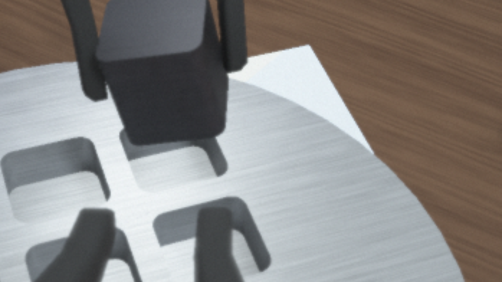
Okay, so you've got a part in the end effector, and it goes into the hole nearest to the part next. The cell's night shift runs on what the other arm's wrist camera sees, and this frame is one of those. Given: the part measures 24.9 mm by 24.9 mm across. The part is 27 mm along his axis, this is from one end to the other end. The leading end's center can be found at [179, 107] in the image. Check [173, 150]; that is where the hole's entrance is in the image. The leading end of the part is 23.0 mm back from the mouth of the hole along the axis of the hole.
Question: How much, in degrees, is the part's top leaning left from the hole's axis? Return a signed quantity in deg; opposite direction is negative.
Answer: 13
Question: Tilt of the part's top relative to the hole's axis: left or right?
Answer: left
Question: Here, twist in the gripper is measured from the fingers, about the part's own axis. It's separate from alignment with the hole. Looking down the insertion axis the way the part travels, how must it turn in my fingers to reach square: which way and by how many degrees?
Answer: Counterclockwise, 23 degrees
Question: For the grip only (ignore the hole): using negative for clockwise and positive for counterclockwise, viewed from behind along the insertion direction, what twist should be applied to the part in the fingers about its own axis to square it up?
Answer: 23°
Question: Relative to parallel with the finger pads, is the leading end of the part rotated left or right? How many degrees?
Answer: right, 11°
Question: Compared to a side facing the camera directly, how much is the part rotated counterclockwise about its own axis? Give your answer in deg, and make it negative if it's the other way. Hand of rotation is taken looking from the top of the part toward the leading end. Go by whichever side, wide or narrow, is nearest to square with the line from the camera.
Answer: -17
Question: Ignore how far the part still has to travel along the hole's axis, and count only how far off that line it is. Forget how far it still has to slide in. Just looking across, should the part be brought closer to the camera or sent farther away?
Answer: farther away
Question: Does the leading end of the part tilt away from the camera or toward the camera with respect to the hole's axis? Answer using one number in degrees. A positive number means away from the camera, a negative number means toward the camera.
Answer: -4
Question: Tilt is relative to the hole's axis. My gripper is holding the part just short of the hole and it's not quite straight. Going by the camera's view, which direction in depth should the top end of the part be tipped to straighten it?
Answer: Toward the camera
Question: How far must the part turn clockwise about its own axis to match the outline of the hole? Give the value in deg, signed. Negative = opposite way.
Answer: -22
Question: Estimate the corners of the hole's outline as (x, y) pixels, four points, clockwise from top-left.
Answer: [115, 128], [202, 108], [232, 173], [140, 195]
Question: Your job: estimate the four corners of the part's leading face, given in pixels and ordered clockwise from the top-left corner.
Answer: [137, 80], [229, 70], [225, 137], [126, 147]
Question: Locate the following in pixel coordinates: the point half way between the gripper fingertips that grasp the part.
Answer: [167, 82]
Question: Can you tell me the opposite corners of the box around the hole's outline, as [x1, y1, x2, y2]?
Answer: [115, 108, 232, 195]
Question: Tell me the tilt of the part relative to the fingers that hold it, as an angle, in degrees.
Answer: 16°
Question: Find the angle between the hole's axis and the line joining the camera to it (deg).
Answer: 42°
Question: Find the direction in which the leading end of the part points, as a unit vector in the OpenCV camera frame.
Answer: [0.17, 0.64, 0.75]
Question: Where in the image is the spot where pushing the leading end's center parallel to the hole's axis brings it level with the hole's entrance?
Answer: [180, 167]
